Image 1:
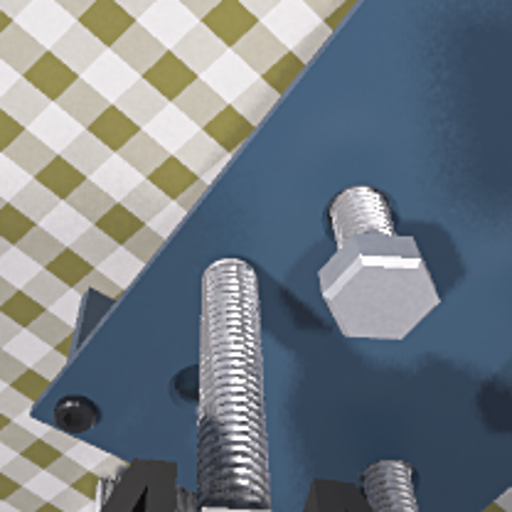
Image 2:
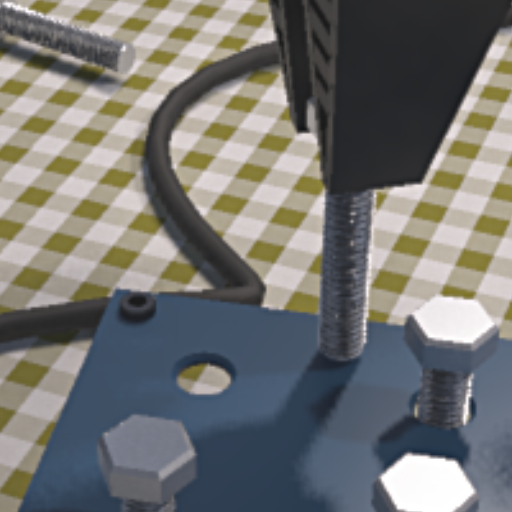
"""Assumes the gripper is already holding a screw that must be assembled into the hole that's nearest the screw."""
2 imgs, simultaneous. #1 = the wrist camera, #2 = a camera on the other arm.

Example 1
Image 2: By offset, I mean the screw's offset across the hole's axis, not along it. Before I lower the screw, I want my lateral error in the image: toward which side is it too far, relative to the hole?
The right.
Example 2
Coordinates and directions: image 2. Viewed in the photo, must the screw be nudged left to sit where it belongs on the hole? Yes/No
Yes
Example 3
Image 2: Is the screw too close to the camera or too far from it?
Too far
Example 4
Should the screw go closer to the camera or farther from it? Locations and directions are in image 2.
Closer
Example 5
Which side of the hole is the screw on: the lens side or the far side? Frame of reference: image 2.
the far side
